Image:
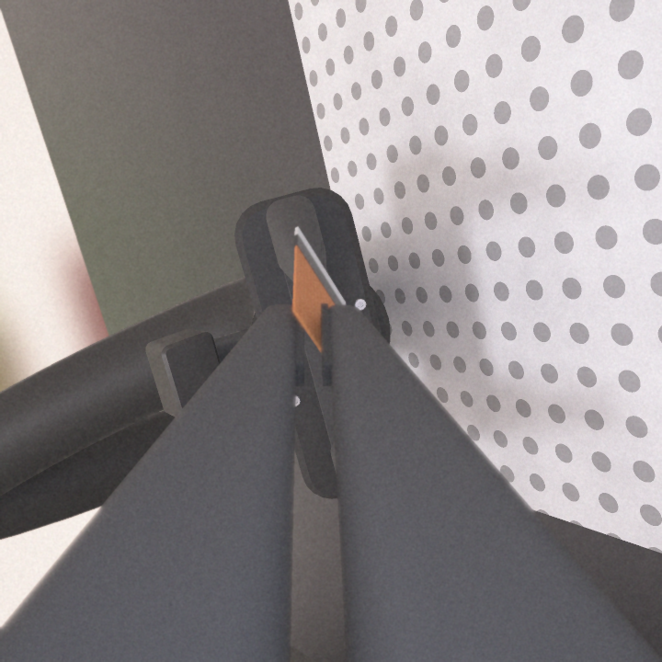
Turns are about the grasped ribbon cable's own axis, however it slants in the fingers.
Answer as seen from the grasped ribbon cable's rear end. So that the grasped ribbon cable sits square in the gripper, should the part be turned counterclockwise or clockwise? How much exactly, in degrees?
31° clockwise
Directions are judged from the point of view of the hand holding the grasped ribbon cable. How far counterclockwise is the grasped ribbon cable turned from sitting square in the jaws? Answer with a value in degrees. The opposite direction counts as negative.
31
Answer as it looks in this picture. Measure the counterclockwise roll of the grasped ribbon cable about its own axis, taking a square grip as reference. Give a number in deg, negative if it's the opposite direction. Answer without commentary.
31
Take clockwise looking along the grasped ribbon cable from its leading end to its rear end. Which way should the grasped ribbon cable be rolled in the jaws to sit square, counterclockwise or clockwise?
counterclockwise
